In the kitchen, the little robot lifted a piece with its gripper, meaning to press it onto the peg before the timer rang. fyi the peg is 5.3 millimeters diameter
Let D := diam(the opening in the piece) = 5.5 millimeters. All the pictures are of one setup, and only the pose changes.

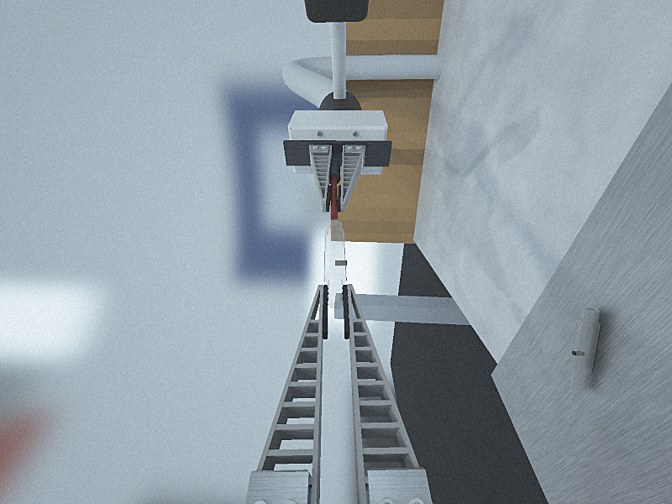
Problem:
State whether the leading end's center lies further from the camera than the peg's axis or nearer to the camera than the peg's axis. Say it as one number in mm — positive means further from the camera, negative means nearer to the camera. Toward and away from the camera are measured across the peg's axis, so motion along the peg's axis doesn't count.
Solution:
0.0

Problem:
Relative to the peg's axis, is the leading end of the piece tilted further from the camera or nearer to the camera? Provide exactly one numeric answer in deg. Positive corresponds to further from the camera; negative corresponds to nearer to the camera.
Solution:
0

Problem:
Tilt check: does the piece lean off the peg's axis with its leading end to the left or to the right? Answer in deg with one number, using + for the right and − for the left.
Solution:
0

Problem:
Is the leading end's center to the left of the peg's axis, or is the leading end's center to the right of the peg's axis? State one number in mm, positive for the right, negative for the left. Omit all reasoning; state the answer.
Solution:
0.0
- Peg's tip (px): (334, 217)
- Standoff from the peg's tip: 8.3 mm

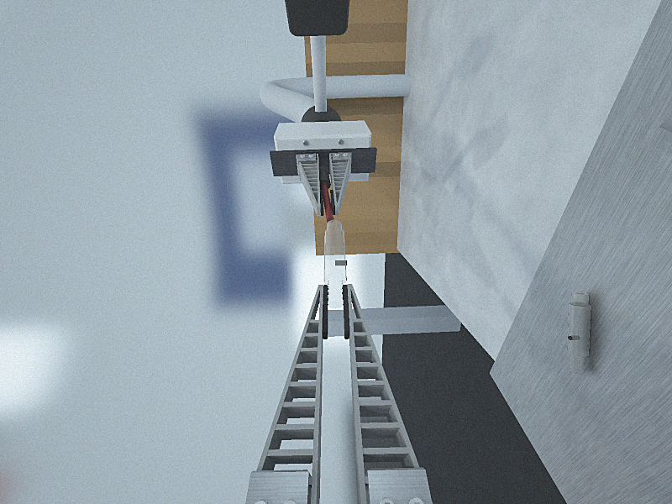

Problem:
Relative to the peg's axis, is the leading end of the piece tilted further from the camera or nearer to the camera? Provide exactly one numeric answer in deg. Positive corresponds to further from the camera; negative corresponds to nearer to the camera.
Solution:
-3

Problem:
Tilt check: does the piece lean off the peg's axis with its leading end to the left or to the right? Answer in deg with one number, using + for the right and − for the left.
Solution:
+6

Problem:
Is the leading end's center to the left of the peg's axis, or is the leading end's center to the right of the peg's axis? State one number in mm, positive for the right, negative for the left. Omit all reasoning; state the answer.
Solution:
+2.2
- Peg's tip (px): (330, 220)
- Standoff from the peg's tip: 6.6 mm

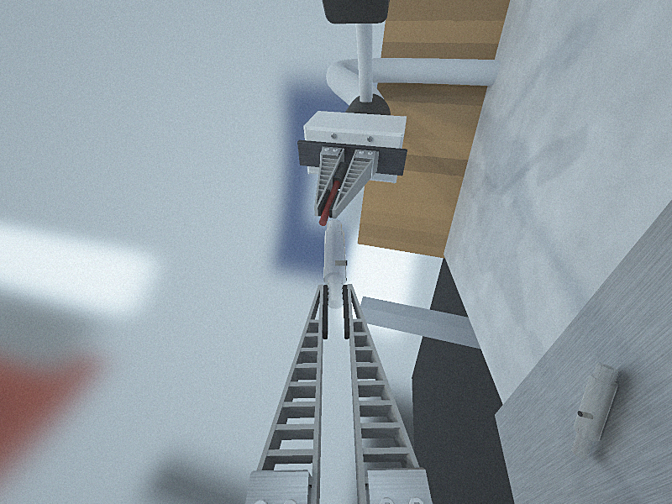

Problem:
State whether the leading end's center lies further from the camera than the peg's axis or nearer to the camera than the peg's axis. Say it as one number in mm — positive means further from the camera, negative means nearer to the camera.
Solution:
-2.5

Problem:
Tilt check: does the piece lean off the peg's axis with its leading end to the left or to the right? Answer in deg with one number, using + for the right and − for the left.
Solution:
-11

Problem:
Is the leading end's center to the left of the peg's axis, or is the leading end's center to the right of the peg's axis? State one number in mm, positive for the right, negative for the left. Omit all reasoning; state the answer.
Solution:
+8.1
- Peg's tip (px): (322, 223)
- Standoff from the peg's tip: 1.1 mm
